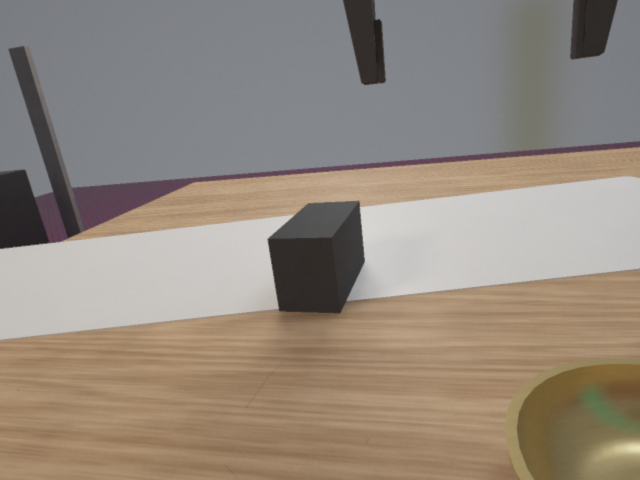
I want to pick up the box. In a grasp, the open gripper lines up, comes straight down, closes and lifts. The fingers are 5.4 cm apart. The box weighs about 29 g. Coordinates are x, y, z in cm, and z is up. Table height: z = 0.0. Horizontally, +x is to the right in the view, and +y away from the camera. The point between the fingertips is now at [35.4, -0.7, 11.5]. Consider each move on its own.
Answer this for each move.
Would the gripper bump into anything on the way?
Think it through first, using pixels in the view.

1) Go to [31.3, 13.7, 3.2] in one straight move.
Path of the gripper's tip: [474, 71] to [344, 218]
Height above the table: 11.5 cm to 3.2 cm
After 14.7 cm, a finger hits the box at [310, 211].
Answer: Yes.

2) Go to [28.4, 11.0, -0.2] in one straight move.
Path of the gripper's tip: [474, 71] to [306, 285]
Height above the table: 11.5 cm to -0.2 cm
After 11.0 cm, a finger hits the box at [294, 236].
Answer: Yes.
